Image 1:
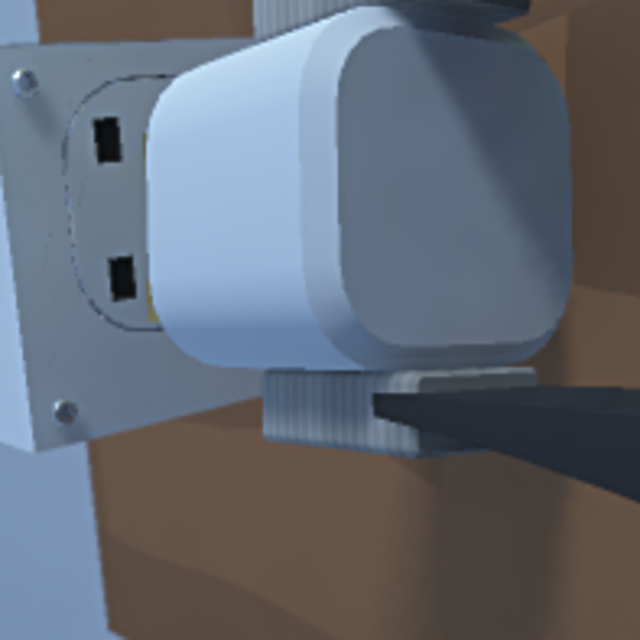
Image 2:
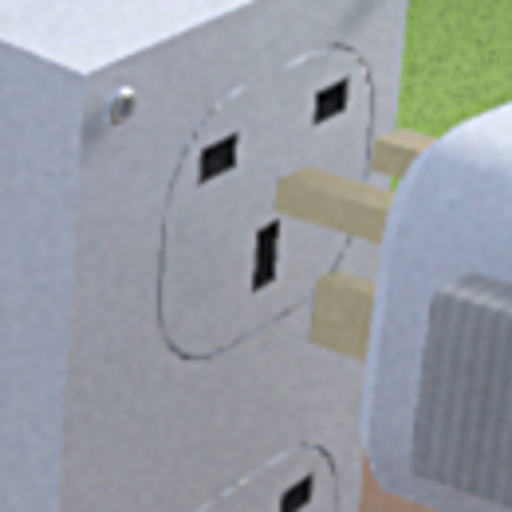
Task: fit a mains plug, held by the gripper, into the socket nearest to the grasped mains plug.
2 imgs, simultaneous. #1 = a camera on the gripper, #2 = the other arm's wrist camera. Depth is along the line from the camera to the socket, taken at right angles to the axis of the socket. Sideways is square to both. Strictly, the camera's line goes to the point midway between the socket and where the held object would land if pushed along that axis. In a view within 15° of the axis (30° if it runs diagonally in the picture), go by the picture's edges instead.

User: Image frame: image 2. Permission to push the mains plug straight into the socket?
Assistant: Not yet. Swing the mains plug's back end 5° down in the image and 3° closer to the camera, pivoting on its tip. Twist it 9° counterclockwise, as seen from its back end. Shift the mains plug 2.2 mm up in the image and 3.5 mm farther from the camera. Then guide it straight in.
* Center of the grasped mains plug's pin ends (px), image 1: x=208, y=229
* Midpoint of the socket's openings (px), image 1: x=165, y=203
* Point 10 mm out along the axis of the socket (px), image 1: x=200, y=203
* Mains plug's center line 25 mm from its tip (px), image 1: x=303, y=214
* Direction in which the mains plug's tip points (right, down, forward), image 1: [-0.55, 0.01, 0.83]
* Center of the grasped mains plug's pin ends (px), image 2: x=326, y=244
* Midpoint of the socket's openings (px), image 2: x=270, y=200
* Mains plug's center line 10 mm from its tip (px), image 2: x=400, y=267
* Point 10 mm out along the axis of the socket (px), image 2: x=336, y=228
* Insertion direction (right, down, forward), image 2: [-0.82, -0.23, 0.53]
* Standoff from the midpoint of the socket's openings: 11.7 mm
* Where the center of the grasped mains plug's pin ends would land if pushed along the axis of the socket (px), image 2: x=249, y=211
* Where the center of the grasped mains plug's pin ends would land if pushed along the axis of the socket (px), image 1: x=167, y=228
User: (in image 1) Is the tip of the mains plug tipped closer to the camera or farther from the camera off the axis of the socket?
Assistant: Farther
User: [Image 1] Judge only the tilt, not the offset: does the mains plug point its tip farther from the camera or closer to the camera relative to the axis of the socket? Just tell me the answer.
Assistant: Farther
